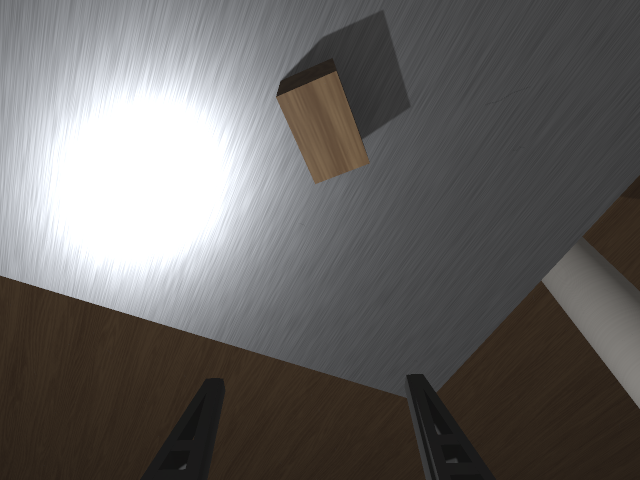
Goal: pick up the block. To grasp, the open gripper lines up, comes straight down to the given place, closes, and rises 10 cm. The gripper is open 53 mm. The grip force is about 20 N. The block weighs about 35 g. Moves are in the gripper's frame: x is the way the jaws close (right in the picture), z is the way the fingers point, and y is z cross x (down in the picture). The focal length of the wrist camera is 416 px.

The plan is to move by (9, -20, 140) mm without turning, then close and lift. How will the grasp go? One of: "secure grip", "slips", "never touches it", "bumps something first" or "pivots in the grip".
secure grip
